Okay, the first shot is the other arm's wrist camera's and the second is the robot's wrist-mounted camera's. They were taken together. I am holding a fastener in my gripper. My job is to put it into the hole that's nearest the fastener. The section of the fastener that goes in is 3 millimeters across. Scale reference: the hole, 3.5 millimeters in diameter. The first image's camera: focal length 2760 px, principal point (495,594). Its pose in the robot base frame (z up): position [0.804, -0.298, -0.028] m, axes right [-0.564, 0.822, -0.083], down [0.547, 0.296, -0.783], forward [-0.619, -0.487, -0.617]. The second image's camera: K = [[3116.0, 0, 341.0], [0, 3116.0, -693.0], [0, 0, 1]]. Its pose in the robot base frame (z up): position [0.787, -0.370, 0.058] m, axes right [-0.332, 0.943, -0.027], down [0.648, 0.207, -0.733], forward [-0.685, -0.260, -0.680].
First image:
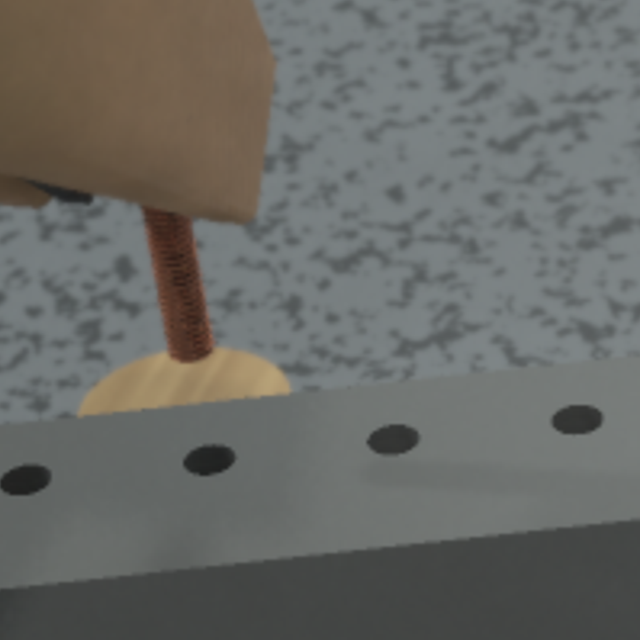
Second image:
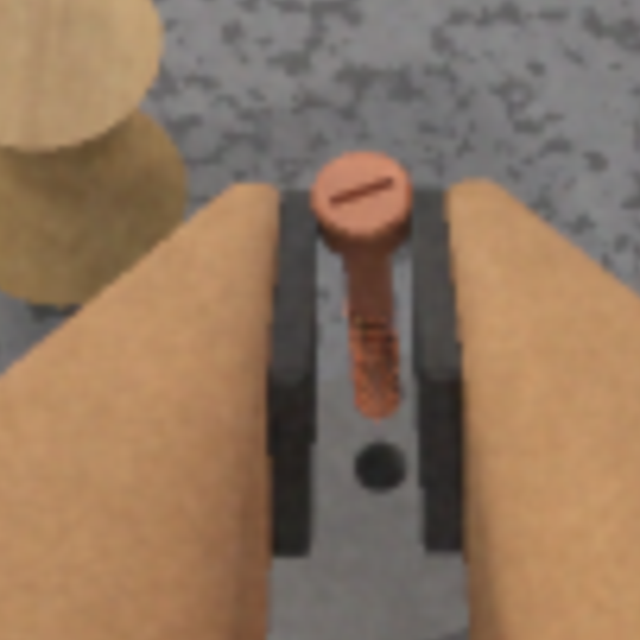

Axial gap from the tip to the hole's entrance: 8.3 mm
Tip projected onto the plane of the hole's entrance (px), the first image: (210,458)
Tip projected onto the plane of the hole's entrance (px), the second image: (380,463)
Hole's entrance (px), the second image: (380,466)
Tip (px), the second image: (378,399)
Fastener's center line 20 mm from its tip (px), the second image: (364,215)
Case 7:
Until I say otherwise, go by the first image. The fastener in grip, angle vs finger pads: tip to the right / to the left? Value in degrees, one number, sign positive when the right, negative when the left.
2
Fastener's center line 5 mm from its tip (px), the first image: (179,283)
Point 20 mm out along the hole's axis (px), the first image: (161,192)
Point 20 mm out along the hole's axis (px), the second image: (374,304)
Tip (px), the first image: (191,352)
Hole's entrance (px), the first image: (209,459)
